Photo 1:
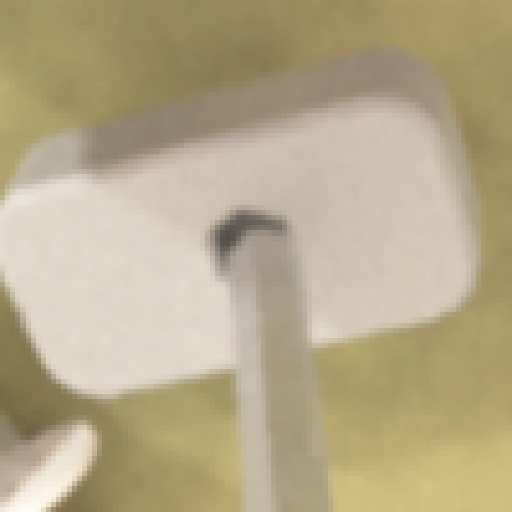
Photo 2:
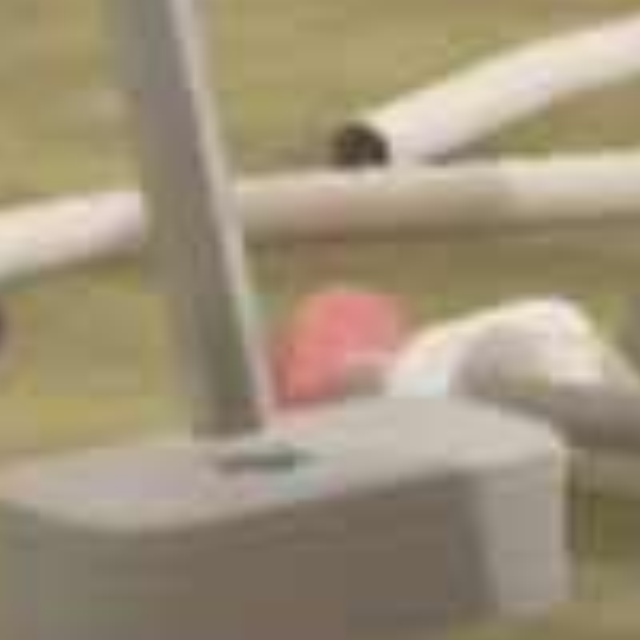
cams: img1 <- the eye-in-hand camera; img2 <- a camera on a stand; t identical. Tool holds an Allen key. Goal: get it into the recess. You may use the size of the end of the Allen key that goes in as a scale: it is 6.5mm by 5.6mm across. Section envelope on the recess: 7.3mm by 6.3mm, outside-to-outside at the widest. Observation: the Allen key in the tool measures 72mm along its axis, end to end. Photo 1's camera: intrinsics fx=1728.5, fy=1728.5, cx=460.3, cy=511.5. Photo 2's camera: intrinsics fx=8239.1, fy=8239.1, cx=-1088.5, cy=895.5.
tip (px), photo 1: (264, 256)
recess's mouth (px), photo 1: (251, 248)
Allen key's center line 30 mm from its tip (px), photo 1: (285, 472)
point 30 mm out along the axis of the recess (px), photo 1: (206, 429)
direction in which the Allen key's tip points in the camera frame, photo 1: [-0.14, -0.65, 0.75]
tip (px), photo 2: (237, 431)
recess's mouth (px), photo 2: (255, 458)
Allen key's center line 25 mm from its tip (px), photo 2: (167, 103)
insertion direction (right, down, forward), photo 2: [0.08, 0.96, 0.28]
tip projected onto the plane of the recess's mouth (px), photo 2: (238, 461)
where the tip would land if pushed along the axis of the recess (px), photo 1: (267, 245)
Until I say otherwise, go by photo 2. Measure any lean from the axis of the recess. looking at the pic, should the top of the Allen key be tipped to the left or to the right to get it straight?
right
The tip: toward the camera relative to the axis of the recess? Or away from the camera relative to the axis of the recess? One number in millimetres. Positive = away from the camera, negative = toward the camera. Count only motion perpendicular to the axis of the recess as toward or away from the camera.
-0.8
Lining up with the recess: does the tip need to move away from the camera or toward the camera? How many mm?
away, 0.8 mm
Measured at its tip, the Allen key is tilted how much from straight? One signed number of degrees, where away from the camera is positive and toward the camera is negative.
-3°
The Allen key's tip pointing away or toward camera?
toward
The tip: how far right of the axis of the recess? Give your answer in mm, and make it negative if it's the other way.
-1.3
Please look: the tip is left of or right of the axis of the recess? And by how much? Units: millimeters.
left, 1.3 mm
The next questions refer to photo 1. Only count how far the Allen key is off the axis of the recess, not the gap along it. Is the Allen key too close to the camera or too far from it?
Too close
